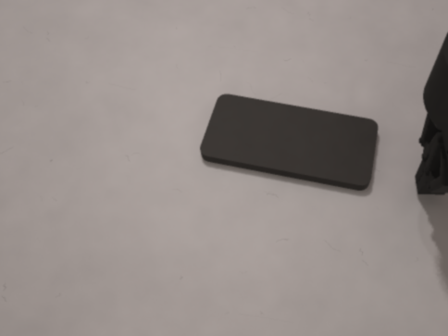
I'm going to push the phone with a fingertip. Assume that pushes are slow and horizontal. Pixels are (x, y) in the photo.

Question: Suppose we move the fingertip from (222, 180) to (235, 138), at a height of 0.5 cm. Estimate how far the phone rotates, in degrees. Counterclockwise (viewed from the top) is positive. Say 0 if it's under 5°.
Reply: -21
